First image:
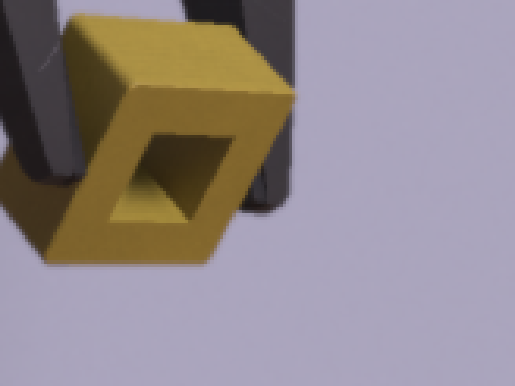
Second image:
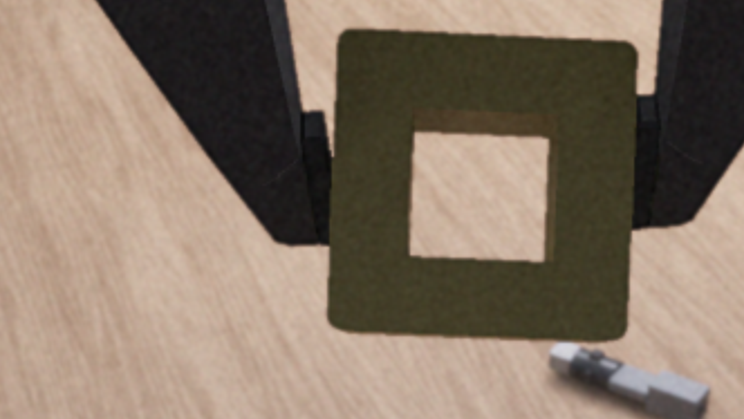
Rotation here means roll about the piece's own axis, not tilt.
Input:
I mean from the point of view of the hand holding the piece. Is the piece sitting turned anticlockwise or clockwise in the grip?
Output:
Clockwise
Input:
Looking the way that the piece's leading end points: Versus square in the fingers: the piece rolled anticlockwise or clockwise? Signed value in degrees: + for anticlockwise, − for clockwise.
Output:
-5
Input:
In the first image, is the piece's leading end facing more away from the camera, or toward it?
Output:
Toward
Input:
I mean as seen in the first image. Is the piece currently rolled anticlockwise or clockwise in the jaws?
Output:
Anticlockwise
